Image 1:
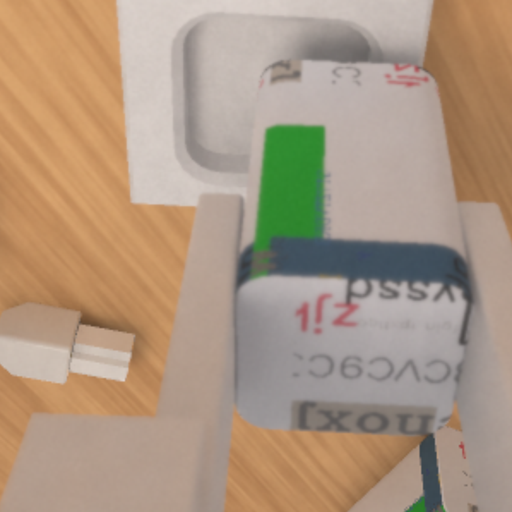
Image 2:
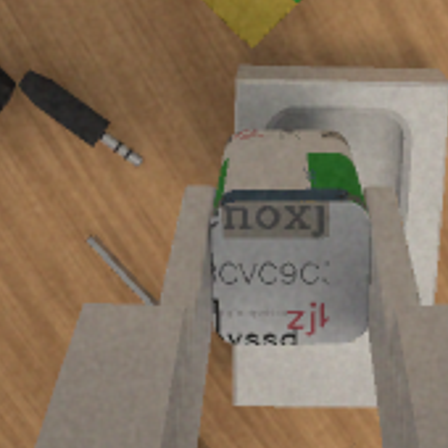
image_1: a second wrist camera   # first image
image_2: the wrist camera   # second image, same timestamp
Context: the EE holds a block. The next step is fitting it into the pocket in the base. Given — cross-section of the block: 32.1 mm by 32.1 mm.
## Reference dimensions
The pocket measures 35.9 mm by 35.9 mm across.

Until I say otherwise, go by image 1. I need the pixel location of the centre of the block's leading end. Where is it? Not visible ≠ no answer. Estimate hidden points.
[344, 135]

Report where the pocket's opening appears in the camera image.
[274, 108]

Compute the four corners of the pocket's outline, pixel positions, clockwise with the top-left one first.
[180, 19], [376, 31], [357, 185], [184, 176]

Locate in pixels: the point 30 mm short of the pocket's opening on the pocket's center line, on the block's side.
[268, 205]

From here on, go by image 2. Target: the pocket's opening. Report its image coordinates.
[336, 178]

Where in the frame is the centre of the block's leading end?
[286, 189]

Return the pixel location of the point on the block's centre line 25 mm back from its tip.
[288, 223]

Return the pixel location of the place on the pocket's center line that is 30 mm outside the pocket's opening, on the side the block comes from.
[343, 218]

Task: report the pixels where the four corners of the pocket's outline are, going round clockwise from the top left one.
[271, 112], [406, 115], [398, 240], [268, 238]

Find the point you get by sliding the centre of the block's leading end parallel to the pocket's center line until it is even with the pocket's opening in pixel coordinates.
[286, 179]

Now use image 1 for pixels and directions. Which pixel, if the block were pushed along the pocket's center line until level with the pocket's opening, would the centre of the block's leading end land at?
[343, 110]

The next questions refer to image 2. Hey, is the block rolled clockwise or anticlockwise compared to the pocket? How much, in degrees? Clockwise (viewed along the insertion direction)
1 degree anticlockwise

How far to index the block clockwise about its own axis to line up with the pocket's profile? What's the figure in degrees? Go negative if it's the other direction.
1

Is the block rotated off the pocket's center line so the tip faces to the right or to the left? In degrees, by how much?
1 degree left

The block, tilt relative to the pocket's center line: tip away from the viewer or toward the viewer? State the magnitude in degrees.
0 degrees
